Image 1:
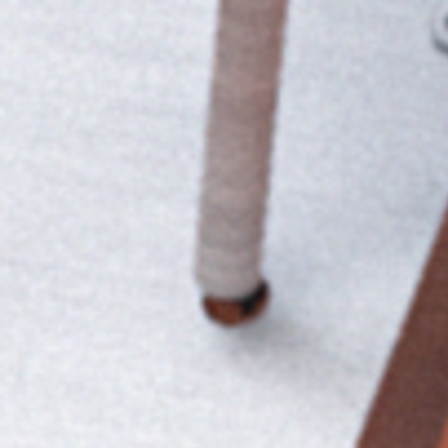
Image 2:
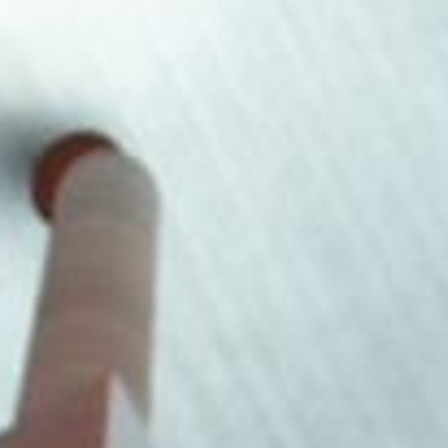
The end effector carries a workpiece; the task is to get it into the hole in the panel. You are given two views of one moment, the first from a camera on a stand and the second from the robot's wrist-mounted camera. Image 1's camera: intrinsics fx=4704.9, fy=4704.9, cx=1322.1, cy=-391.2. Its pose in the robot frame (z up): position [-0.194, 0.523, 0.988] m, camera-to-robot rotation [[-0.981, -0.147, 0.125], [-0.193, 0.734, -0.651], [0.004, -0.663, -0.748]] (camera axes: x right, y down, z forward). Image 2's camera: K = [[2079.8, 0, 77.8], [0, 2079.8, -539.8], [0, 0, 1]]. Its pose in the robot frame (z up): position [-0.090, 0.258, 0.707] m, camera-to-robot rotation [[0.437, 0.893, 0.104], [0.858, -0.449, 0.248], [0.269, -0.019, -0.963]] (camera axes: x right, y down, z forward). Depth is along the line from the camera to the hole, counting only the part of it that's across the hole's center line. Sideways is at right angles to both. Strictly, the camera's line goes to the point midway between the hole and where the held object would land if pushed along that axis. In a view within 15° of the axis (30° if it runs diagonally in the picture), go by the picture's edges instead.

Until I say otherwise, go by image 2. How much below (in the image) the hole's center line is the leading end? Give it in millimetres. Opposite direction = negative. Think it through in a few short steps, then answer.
Leading end at (108, 202), hole at (80, 183)
Gap along the axis ≈ 5.4 mm
Pushed straight in, it lands at (86, 177)
Its miss has a component of 5.2 px toward the top of the picture
Scale that way ≈ 14.04 px/mm
Offset = 5.2 / 14.04 = 0.4 mm
Answer: -0.4

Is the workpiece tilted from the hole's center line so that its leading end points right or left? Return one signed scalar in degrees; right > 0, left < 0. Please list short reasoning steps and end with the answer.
Leading end at (108, 202)
30 mm back along its center line: (86, 389)
If it were straight, that would be at (261, 378)
The difference has a component of 167.6 px left
At about 17.39 px/mm, that's 167.6 / 17.39 = 9.6 mm
Its rear end leans asin(9.6 / 30) = 19° that way, so its leading end points right
Answer: +19

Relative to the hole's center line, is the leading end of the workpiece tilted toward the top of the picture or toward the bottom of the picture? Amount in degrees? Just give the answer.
0 deg
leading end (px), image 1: (226, 273)
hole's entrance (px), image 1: (235, 297)
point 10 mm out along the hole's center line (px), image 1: (219, 245)
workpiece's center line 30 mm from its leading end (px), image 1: (247, 56)
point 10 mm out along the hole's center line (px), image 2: (121, 230)
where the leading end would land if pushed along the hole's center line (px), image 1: (235, 302)
